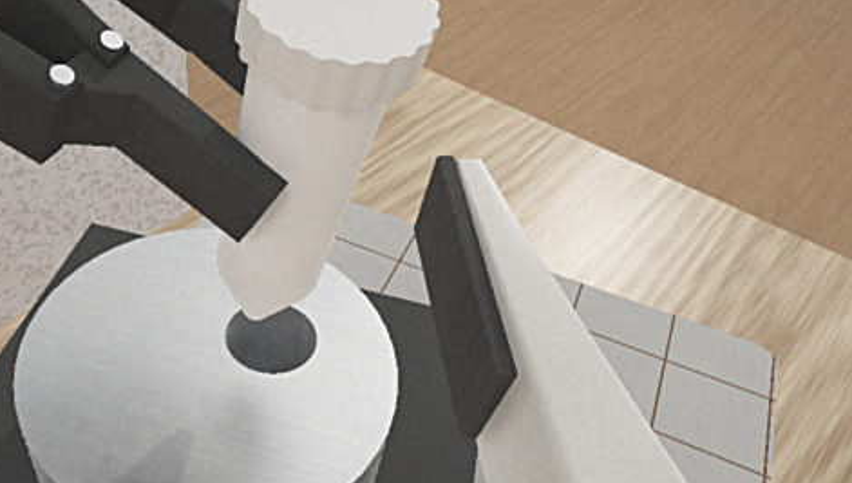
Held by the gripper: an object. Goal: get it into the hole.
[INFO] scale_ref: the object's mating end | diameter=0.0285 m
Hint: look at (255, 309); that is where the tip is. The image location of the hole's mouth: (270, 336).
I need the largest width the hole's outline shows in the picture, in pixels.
93 px
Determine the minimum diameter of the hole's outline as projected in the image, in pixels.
72 px
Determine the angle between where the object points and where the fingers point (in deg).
74.6 degrees
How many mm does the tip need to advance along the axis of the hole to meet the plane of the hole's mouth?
22.7 mm
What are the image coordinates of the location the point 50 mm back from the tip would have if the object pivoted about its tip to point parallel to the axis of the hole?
(261, 178)
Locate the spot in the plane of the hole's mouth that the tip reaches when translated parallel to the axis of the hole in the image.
(253, 356)
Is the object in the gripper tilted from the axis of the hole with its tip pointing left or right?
Left
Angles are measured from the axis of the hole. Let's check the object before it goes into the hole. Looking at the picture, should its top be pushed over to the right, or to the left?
Left
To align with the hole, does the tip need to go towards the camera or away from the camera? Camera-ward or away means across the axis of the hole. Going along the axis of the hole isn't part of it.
Away
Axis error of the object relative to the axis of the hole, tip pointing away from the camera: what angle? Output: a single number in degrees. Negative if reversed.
10.0
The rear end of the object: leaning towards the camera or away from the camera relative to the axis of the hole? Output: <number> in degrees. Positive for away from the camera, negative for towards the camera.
-10.0
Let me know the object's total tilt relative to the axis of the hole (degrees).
12.1 degrees
